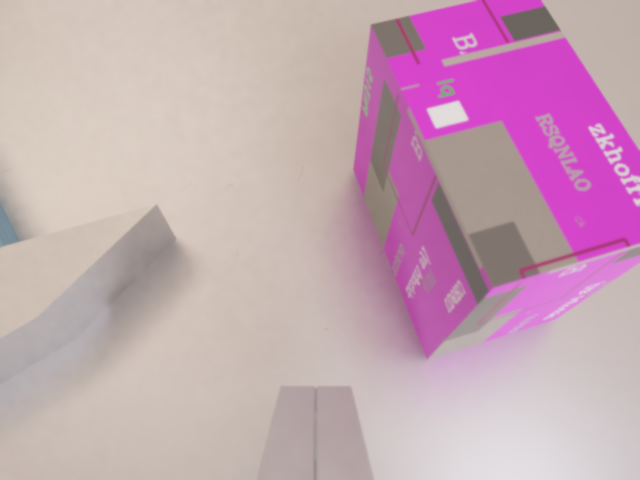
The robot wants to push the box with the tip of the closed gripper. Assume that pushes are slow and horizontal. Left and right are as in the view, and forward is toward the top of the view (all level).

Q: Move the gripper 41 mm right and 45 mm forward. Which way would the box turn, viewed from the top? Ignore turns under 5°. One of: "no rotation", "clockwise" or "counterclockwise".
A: counterclockwise

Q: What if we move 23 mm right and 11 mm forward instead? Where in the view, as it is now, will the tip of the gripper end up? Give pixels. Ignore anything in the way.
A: (408, 378)
